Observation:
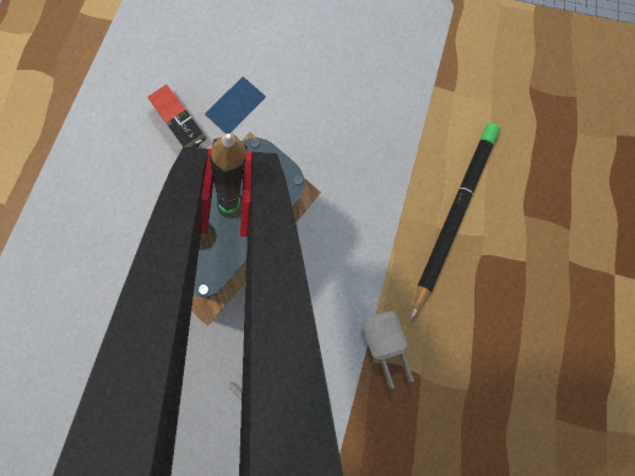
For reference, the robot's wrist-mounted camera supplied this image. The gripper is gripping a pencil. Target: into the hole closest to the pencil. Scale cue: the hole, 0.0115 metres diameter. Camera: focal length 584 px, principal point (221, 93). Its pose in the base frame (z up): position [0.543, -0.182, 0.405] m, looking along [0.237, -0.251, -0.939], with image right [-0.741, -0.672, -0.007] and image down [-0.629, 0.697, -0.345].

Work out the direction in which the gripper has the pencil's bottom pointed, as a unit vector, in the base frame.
[0.05, -0.06, -1.00]
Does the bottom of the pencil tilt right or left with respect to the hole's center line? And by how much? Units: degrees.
0°
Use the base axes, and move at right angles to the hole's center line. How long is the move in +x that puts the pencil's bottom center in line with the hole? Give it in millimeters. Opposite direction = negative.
-1
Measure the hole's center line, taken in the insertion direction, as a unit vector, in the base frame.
[0.00, 0.00, -1.00]
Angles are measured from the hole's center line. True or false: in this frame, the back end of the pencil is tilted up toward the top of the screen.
False
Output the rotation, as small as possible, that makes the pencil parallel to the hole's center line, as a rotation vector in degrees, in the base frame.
[3, 3, 0]
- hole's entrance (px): (231, 204)
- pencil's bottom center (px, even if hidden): (228, 203)
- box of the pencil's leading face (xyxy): [220, 194, 237, 211]
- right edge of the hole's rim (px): (244, 204)
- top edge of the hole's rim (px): (231, 191)
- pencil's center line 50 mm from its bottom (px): (228, 190)
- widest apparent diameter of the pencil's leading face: 17 px
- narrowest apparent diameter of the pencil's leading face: 17 px
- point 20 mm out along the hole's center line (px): (231, 196)
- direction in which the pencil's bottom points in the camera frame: [0.01, 0.28, 0.96]
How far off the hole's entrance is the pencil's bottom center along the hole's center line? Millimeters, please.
Hard to tell when looking along the axis: about 0 to 13 mm. A look from the side would help.
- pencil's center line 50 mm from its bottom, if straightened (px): (229, 180)
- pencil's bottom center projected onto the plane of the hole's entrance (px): (228, 203)
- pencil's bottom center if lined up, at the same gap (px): (231, 204)
